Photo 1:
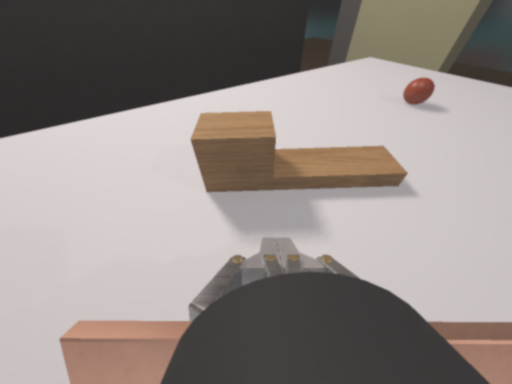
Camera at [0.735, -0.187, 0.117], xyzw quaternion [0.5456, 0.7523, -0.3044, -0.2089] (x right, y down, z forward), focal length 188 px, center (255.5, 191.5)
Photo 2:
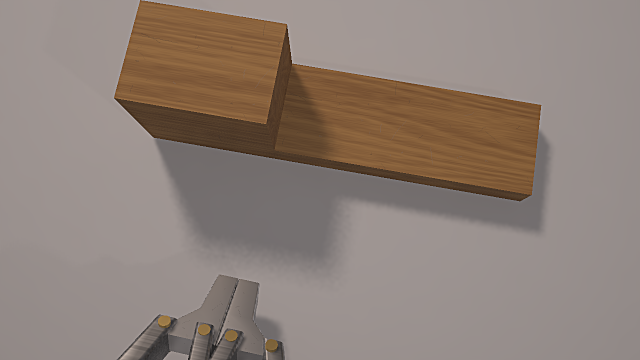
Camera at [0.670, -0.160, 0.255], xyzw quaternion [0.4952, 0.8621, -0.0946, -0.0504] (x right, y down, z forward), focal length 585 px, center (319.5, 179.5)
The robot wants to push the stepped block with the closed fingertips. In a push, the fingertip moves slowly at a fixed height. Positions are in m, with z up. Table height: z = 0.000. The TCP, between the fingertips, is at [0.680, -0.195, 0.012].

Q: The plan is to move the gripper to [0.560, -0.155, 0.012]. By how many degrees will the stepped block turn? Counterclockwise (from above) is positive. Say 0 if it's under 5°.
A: 25

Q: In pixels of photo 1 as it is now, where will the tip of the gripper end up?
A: [346, 148]

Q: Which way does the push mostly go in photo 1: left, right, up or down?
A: up

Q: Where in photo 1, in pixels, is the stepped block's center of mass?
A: [272, 158]

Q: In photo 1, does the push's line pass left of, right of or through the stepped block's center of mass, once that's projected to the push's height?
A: Right of it
